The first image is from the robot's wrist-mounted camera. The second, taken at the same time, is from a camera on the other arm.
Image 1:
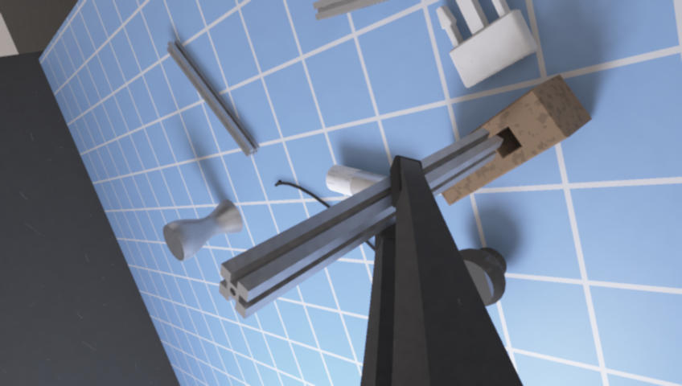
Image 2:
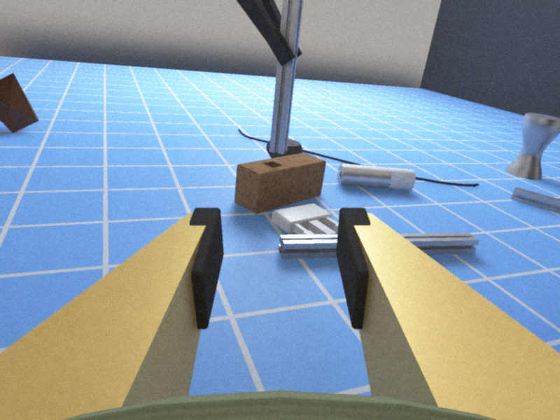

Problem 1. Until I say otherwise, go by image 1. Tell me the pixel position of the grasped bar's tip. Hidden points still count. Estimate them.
(488, 143)

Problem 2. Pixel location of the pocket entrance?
(505, 142)

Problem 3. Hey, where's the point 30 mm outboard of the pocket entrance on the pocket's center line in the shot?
(471, 163)

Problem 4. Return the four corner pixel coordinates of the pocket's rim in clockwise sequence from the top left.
(489, 138), (507, 126), (521, 146), (502, 157)

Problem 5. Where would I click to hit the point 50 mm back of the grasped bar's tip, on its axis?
(423, 181)

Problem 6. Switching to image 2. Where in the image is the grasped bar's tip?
(278, 151)

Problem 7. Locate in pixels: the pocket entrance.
(272, 164)

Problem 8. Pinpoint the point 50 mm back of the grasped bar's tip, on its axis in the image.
(285, 77)

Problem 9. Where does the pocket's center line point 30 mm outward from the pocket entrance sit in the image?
(277, 122)

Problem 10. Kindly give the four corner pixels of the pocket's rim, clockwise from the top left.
(262, 163), (273, 161), (282, 165), (272, 167)

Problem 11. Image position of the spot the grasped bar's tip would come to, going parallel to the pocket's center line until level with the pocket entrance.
(276, 165)

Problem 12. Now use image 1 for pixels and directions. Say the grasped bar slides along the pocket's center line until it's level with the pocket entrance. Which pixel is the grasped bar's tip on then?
(499, 136)

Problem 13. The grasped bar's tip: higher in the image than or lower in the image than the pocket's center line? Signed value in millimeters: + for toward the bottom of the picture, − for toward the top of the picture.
-1.9

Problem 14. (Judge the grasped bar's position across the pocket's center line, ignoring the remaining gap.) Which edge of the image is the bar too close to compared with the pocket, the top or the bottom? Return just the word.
top

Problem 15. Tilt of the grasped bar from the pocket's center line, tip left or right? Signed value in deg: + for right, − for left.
-1

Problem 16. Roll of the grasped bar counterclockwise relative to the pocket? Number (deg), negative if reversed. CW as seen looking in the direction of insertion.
28

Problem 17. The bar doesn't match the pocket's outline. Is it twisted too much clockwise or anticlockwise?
anticlockwise

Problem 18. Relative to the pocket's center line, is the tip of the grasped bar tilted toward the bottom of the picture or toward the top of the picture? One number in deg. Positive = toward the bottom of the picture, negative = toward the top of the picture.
2

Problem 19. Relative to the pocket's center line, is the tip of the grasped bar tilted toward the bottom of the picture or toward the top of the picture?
down

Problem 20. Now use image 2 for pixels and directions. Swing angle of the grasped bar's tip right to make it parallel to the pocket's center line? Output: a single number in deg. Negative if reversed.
-1

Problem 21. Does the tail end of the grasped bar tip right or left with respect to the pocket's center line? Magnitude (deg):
left, 1°
